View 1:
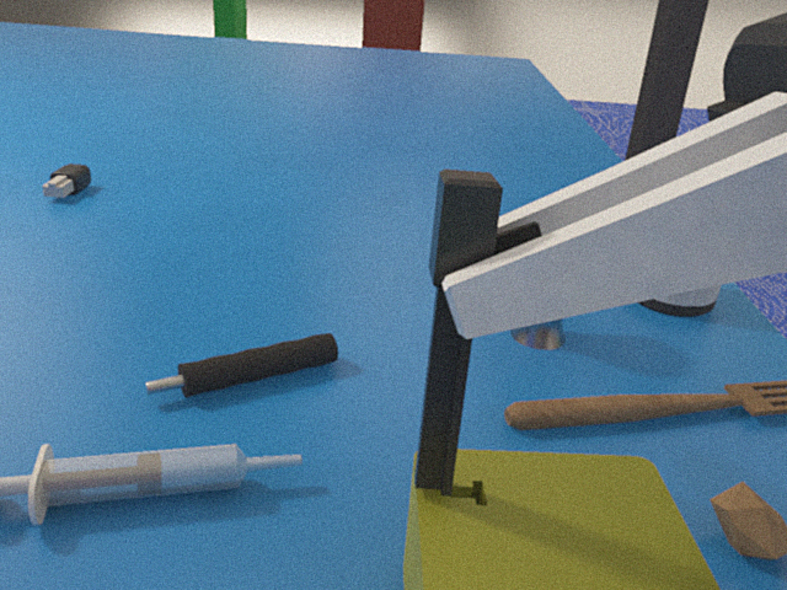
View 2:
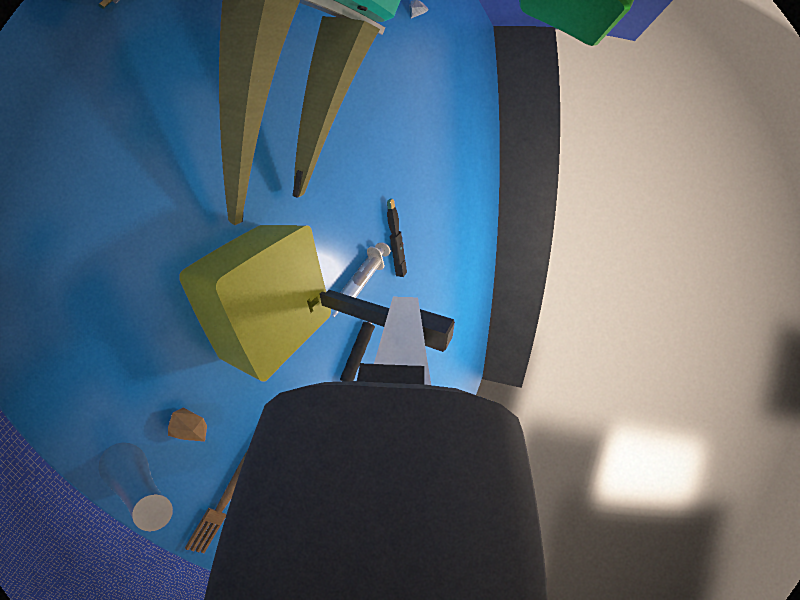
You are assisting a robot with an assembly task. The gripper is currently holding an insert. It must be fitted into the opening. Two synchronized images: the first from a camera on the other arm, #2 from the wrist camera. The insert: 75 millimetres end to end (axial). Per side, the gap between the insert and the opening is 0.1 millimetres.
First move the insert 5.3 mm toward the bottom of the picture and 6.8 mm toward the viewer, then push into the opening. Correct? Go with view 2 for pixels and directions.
No. Tilt the insert's rear end 5° toward the top of the picture and 3° toward the viewer, pivoting on its tip. Then make that move, and guide it straight in.
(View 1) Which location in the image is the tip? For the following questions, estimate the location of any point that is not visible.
[432, 484]
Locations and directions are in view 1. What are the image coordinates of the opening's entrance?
[467, 492]
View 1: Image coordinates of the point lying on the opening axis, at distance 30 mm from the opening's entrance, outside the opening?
[482, 387]
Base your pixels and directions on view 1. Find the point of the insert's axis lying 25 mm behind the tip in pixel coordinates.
[443, 391]
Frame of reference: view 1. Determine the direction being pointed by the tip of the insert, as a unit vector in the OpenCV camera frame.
[-0.08, 0.93, 0.35]
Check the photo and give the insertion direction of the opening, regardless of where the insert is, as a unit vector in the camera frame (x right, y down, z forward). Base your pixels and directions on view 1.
[-0.06, 0.89, 0.45]
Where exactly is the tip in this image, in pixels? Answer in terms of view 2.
[325, 295]
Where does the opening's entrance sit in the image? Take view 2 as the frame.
[313, 302]
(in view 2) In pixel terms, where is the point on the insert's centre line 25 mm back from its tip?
[361, 307]
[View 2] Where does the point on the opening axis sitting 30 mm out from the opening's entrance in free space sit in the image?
[358, 312]
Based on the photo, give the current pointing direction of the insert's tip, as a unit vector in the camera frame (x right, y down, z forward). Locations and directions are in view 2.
[-0.89, -0.27, 0.36]
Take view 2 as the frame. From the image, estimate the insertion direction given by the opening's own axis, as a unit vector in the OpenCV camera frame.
[-0.90, -0.18, 0.40]
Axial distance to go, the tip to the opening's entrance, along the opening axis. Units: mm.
1.7 mm
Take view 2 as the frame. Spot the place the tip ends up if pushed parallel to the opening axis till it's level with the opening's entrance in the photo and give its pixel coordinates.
[322, 295]
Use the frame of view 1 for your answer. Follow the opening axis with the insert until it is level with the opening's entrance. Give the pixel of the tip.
[431, 490]
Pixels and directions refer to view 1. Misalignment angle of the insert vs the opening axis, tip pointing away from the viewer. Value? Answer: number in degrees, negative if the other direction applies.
-6
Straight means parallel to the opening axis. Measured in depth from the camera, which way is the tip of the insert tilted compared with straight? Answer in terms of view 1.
Toward the camera
